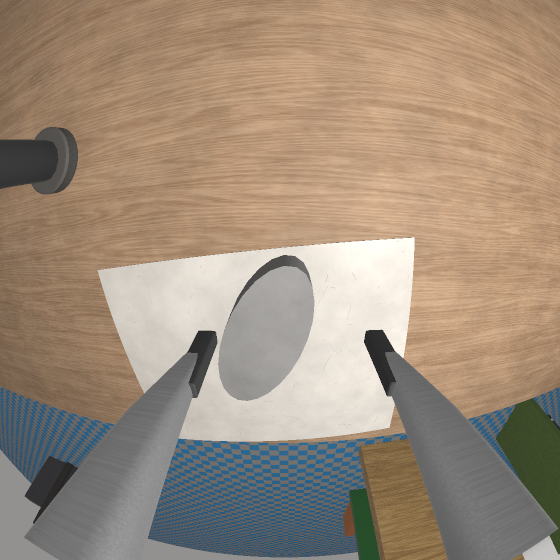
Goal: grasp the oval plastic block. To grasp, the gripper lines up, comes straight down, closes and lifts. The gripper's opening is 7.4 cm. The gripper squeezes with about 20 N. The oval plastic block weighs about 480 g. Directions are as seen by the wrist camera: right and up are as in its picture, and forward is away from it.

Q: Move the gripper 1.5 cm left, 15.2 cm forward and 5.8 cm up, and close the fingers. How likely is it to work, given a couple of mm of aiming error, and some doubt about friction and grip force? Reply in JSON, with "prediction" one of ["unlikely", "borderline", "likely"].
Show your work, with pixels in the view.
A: Open fingertips: [235, 252] and [306, 251]
Their height above the table: 1.7 cm
Way in: clear.
Between the pads: nothing. They close 0.6 cm to the side of it.
Answer: {"prediction": "unlikely"}

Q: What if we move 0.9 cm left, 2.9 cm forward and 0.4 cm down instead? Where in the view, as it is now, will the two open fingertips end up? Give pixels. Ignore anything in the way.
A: [213, 333] and [335, 333]

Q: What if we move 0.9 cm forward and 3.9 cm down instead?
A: [223, 401] and [355, 400]

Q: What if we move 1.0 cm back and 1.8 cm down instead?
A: [214, 378] and [368, 377]

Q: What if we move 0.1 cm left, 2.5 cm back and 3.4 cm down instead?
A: [207, 420] and [373, 419]

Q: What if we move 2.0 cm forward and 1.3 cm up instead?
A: [224, 307] and [354, 307]

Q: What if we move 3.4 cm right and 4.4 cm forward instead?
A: [283, 324] and [391, 321]

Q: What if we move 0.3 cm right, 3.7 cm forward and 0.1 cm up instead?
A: [235, 323] and [351, 322]

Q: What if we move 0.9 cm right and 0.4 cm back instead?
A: [233, 339] and [382, 337]
